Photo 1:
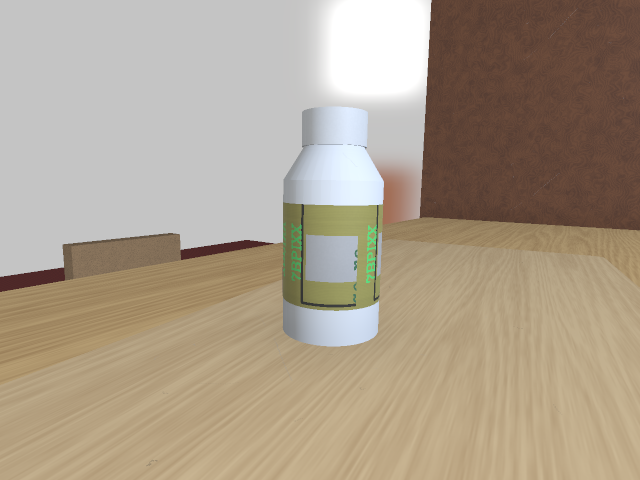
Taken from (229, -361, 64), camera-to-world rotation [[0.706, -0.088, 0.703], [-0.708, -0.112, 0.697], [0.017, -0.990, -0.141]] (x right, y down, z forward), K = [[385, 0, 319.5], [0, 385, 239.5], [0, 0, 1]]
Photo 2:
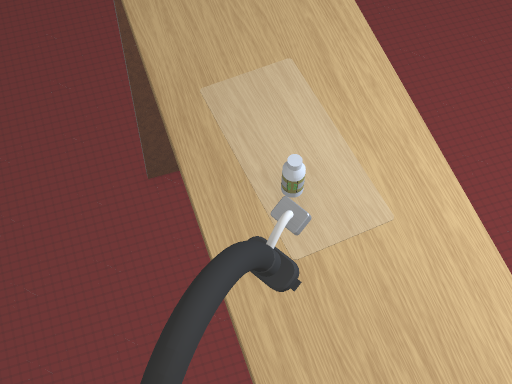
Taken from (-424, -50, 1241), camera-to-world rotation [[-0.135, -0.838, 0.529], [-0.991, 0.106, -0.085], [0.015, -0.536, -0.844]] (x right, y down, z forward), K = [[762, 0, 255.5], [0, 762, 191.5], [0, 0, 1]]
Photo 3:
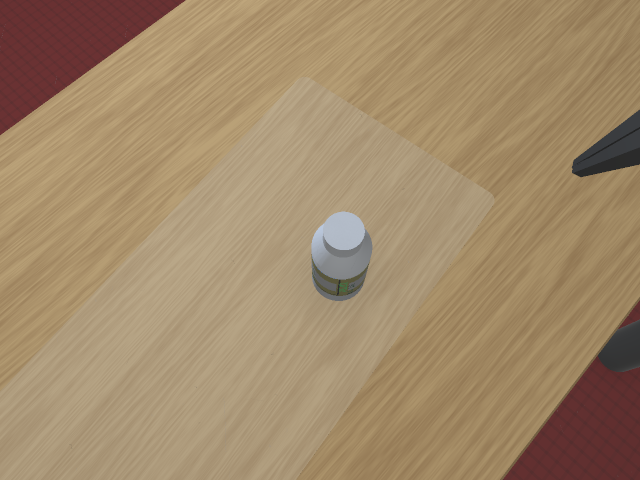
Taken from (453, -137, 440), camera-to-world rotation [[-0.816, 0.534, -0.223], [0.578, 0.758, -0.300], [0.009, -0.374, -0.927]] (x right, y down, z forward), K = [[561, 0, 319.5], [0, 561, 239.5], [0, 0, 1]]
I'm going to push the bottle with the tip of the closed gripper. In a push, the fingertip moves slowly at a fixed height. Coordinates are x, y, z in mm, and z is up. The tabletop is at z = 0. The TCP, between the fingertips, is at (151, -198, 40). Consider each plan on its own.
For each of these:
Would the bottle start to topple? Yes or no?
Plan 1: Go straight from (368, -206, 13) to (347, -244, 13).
No
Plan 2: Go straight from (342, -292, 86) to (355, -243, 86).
Yes
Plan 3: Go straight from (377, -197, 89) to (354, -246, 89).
Yes
